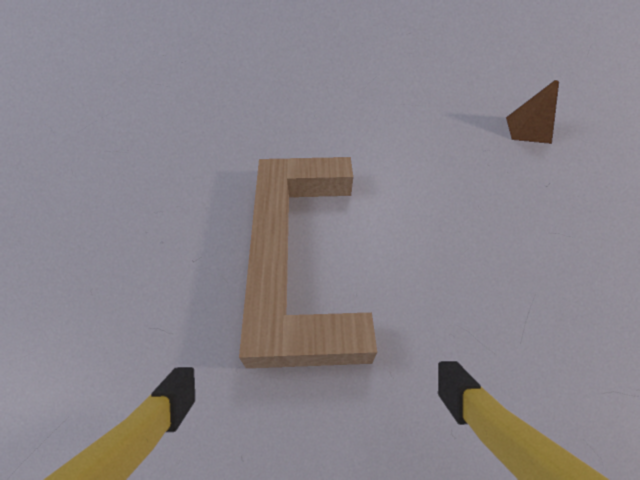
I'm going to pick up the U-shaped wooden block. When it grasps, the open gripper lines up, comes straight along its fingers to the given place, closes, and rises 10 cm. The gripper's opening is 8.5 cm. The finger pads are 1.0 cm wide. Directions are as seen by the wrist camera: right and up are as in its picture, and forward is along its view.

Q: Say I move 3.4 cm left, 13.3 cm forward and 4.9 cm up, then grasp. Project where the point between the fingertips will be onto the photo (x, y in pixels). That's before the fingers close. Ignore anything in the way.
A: [273, 241]

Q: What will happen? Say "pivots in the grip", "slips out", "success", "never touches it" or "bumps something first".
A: success
